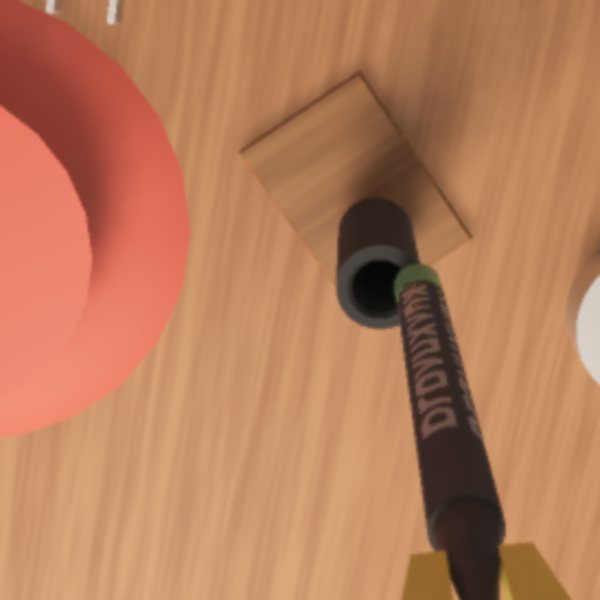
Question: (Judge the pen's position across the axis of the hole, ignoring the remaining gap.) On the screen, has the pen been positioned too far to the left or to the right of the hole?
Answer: It has been positioned too far to the right.

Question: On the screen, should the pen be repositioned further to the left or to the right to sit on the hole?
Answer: It should be repositioned further to the left.

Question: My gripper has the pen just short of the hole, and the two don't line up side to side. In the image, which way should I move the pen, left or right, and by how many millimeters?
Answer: Left, 7.4 mm
